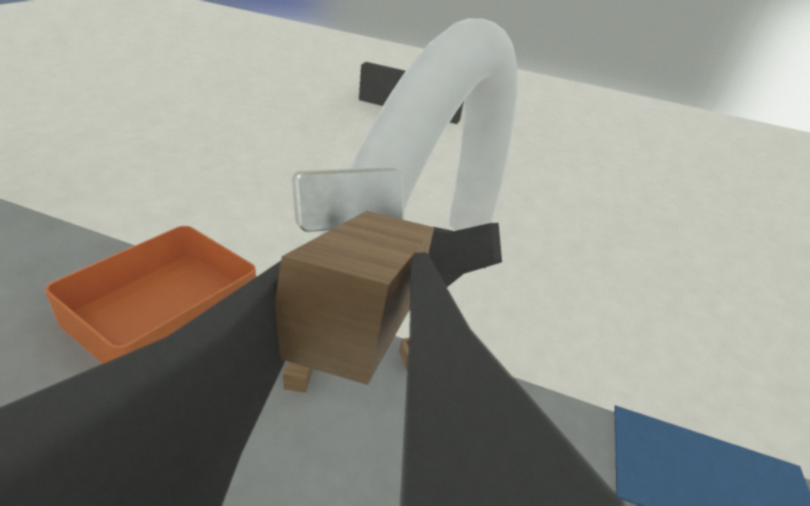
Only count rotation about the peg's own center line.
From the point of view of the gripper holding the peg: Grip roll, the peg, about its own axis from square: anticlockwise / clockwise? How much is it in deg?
Clockwise, 14°
